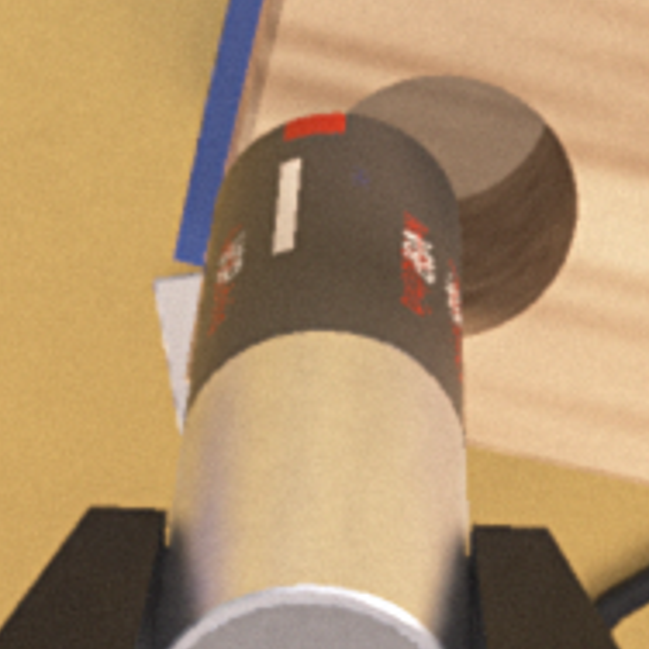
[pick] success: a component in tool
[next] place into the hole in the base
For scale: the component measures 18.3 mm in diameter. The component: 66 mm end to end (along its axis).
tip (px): (336, 225)
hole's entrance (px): (440, 210)
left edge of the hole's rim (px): (302, 211)
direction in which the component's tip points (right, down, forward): [0.05, -0.54, 0.84]

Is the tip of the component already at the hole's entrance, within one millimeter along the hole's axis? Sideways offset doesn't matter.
no
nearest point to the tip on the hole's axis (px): (441, 227)
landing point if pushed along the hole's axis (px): (337, 208)
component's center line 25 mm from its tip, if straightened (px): (330, 340)

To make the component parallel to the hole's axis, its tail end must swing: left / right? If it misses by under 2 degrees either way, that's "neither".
neither

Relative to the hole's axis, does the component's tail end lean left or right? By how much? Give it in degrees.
0.7 degrees left

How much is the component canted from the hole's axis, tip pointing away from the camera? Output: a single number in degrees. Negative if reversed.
-7.6

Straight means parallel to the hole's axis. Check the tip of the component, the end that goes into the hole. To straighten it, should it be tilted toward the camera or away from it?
Away from it
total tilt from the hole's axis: 7.6 degrees
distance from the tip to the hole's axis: 8 mm
